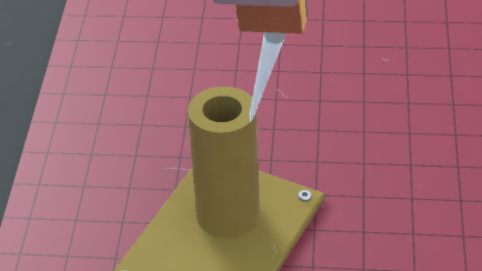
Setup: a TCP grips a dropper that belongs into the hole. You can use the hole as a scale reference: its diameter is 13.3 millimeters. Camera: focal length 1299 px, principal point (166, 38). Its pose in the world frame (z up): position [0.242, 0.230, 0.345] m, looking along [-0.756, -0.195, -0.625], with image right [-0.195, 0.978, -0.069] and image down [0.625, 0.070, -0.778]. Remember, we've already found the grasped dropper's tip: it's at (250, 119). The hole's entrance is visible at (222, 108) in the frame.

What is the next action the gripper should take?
Tilt the dropper's rear end 10.1 degrees left and 14.1 degrees farther from the camera, pivoting on its tip. Move the dropper 9.1 mm left and 12.1 mm farther from the camera. Then slide it straight in.

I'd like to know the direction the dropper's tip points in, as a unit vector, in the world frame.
[-0.20, -0.22, -0.95]

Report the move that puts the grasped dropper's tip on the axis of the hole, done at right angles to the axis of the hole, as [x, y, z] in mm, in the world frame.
[-10.2, -11.2, 0.0]

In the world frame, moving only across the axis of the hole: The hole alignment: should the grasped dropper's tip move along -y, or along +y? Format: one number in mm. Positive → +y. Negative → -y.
-11.2

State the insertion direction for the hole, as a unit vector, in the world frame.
[0.00, 0.00, -1.00]
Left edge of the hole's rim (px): (202, 109)
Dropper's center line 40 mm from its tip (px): (271, 46)
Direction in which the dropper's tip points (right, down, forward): [-0.11, 0.60, 0.79]
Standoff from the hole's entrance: 5.6 mm
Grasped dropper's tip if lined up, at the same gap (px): (221, 96)
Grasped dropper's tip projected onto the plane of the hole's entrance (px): (250, 132)
